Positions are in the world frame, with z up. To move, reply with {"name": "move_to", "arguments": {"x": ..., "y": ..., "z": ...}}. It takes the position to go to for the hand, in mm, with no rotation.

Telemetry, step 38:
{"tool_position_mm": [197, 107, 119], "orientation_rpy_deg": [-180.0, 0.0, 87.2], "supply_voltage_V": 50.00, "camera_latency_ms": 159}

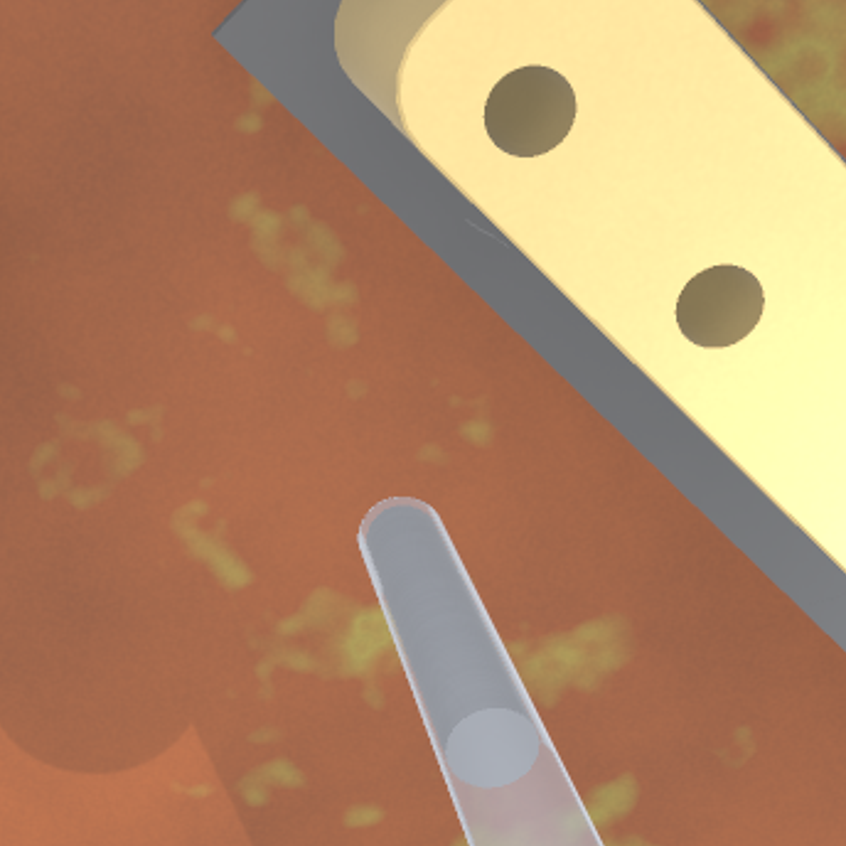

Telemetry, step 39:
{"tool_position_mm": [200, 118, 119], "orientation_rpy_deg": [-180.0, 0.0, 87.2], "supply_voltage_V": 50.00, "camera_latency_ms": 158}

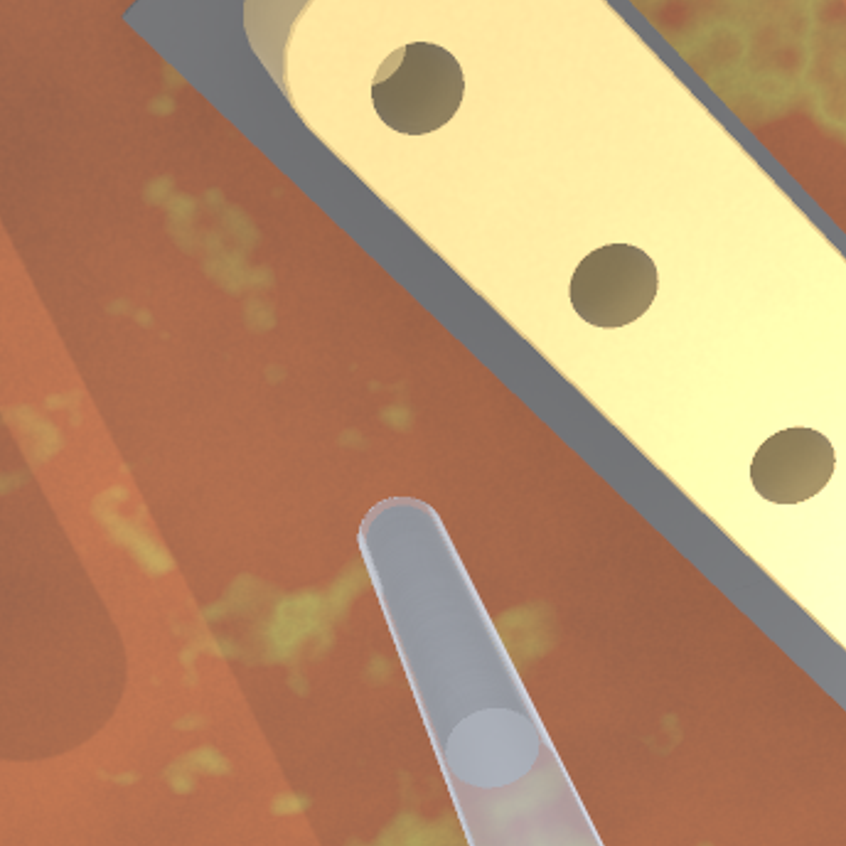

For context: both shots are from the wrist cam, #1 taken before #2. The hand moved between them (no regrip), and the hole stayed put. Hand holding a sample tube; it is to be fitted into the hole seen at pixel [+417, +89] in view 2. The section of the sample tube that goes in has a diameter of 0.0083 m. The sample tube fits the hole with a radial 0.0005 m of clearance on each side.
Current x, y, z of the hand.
[200, 118, 119]

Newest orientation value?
[-180.0, 0.0, 87.2]

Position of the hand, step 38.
[197, 107, 119]

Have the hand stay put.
{"name": "move_to", "arguments": {"x": 200, "y": 118, "z": 119}}
